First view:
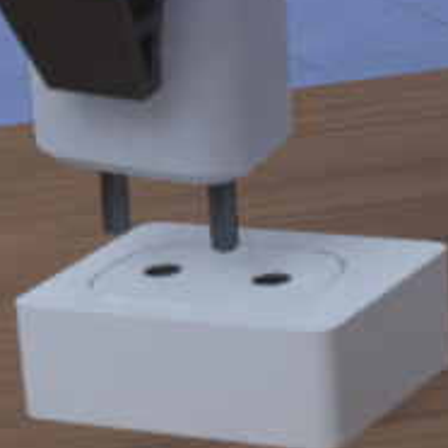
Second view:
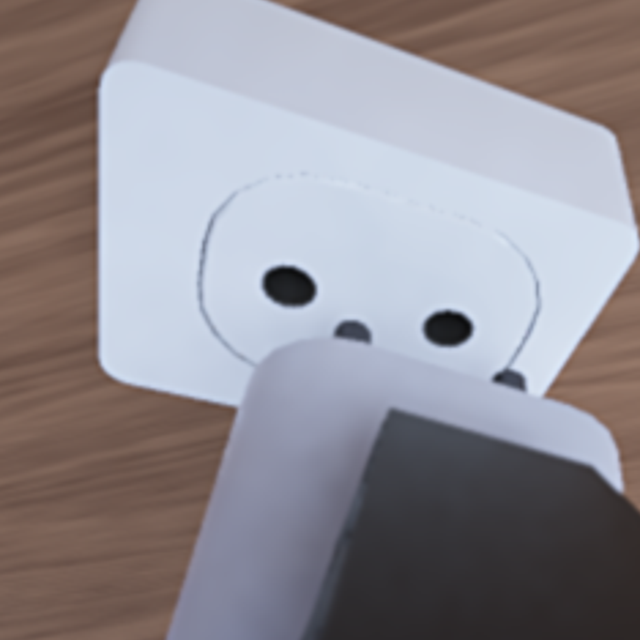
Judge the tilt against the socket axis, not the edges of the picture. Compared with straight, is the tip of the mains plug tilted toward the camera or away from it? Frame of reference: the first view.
The tip is tilted 7° away from the camera.

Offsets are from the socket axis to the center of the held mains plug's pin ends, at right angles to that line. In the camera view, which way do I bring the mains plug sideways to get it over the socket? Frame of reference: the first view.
To the right

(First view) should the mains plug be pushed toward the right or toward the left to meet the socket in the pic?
toward the right

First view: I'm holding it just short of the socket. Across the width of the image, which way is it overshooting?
To the left.

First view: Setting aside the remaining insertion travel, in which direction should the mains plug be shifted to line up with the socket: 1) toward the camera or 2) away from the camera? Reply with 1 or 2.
1

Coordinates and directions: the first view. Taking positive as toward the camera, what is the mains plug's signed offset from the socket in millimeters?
-4 mm

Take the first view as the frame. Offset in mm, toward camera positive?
-4 mm
